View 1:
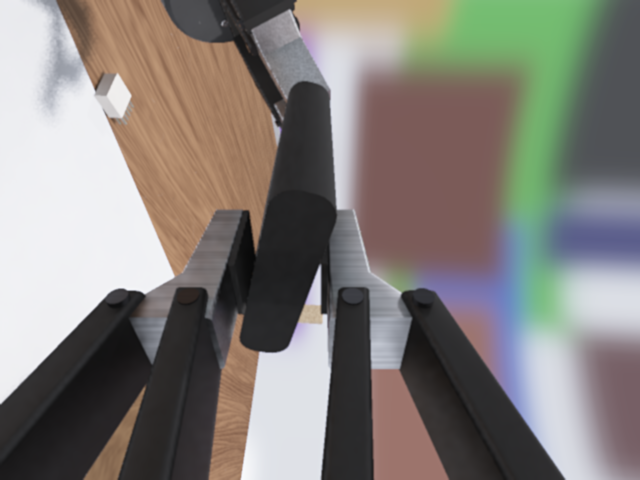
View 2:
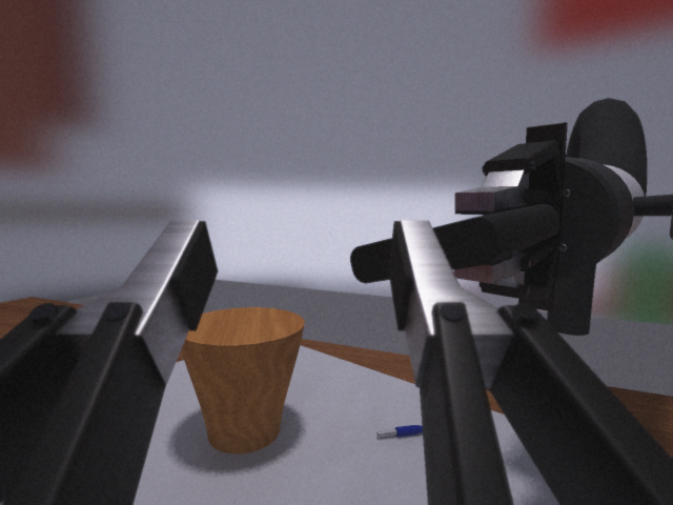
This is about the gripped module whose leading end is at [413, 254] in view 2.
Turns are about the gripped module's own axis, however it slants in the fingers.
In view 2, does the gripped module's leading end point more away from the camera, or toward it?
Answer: toward

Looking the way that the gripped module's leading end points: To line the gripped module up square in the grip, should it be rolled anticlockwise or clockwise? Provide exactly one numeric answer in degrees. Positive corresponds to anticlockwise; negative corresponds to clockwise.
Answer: 15.2

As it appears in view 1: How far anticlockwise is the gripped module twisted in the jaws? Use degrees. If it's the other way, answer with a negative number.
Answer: -15.2

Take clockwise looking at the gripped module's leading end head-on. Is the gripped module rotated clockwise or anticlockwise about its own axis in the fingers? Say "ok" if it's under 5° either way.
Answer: anticlockwise

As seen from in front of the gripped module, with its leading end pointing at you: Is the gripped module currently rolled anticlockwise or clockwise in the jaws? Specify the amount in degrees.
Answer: 15.2° anticlockwise
